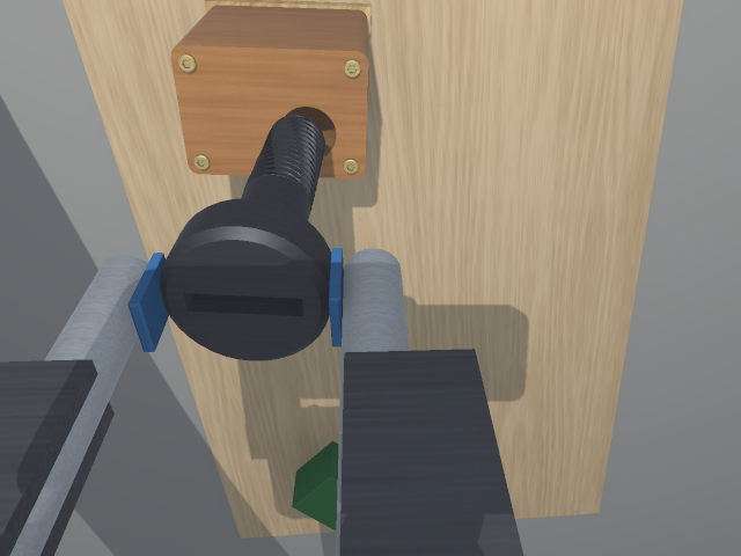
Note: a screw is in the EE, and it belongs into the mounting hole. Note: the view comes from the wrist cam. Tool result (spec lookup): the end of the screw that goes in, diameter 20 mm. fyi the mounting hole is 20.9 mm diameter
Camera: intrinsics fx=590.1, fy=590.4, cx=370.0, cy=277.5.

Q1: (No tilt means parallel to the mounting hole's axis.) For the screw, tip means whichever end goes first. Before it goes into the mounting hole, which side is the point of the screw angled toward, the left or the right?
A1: It's angled toward the right.
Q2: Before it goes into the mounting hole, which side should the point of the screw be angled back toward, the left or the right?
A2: It should be angled back toward the left.
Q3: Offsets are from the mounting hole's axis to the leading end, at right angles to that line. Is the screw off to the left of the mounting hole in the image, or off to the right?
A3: It's off to the left.
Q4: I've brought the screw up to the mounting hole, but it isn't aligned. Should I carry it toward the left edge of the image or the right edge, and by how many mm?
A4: The right edge, 3 mm
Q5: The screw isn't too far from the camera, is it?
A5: No, it isn't.
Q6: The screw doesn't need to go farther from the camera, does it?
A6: Yes, it does.
